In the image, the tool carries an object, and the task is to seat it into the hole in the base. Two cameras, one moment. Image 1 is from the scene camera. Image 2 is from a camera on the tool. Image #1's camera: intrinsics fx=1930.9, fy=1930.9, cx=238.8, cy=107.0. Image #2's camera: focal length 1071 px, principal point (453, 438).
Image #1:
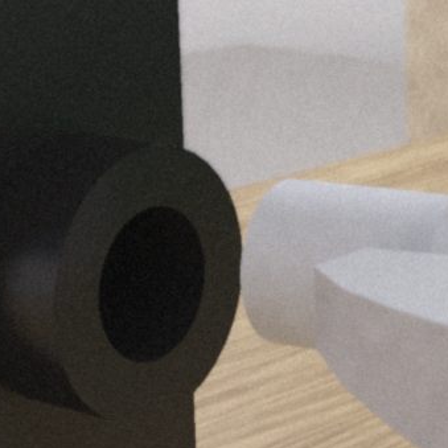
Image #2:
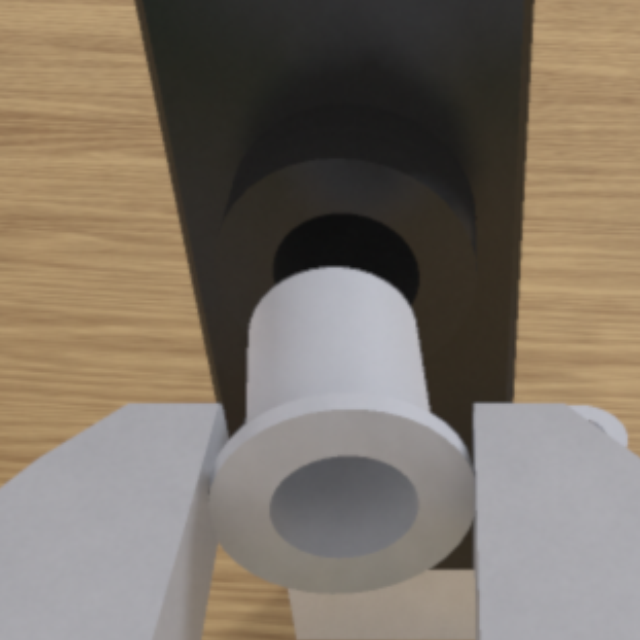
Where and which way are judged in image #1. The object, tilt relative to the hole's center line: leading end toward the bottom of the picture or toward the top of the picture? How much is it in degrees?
down, 3°
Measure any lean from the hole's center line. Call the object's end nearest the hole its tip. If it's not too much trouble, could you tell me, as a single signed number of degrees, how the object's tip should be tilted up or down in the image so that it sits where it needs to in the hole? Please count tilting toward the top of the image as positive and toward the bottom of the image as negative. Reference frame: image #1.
+3°
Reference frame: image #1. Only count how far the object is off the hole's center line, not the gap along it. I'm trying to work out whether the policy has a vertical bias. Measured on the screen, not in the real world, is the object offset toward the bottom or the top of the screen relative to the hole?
Top
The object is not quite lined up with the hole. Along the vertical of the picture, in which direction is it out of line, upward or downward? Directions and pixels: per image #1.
Upward
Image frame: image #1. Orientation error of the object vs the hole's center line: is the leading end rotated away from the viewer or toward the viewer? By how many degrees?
toward, 6°
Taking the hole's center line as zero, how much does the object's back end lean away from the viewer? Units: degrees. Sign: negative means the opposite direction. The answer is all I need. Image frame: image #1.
6
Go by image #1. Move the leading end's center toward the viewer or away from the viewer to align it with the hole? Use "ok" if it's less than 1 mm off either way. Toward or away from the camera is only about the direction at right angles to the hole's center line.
away
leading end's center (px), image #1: (285, 260)
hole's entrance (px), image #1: (153, 284)
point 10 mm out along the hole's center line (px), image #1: (223, 298)
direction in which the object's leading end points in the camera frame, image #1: [-0.84, -0.07, 0.54]
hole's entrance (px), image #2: (346, 276)
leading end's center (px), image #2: (333, 337)
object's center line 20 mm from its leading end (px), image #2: (342, 477)
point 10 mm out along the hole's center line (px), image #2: (339, 329)
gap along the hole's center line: 18 mm
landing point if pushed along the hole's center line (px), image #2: (346, 238)
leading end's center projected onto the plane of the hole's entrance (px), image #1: (153, 236)
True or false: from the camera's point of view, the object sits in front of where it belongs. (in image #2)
True
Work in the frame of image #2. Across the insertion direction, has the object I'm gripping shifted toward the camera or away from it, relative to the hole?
It has shifted toward the camera.
